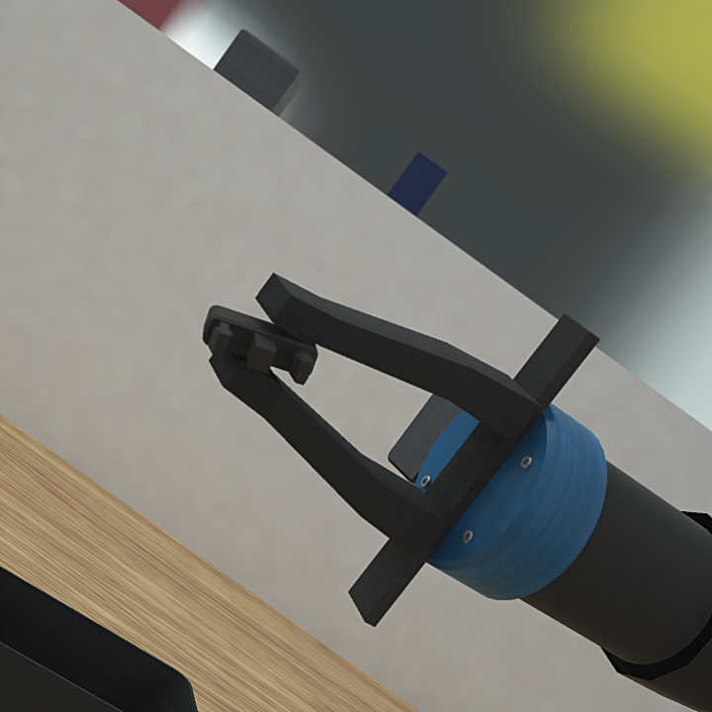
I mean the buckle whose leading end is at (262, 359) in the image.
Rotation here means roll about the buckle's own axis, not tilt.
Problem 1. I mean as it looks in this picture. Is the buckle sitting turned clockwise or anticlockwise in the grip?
anticlockwise
